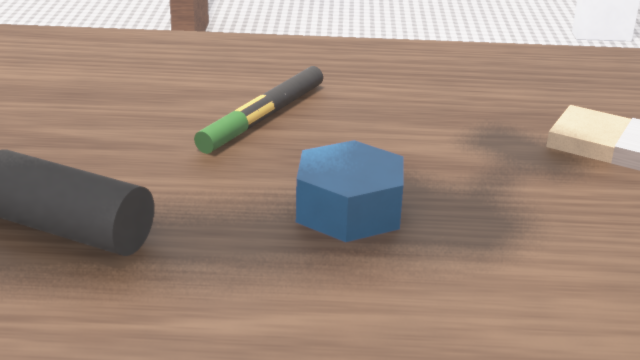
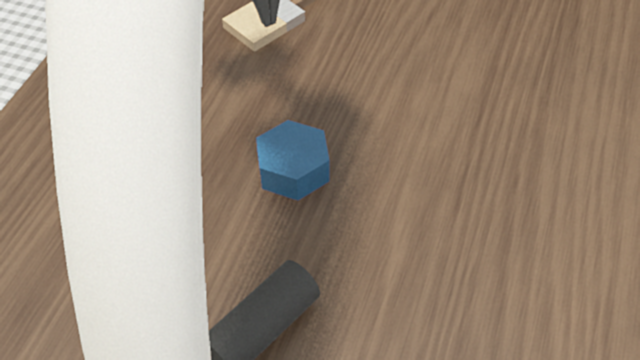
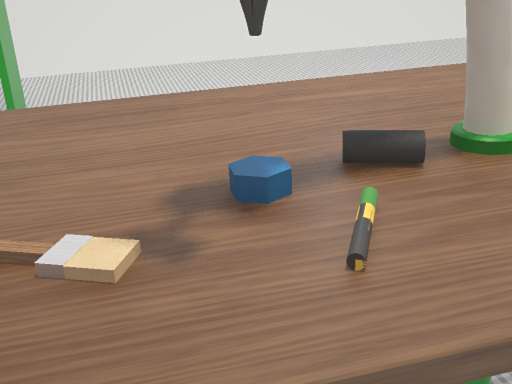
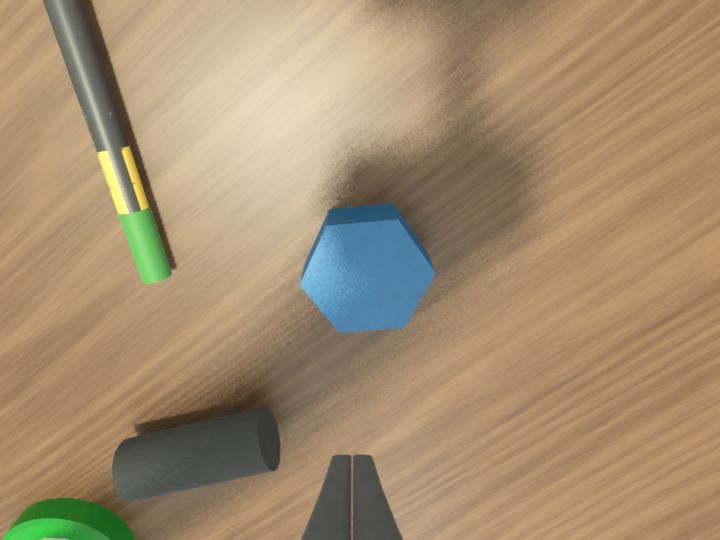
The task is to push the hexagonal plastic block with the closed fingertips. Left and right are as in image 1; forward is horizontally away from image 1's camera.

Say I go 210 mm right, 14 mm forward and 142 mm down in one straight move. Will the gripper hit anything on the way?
No
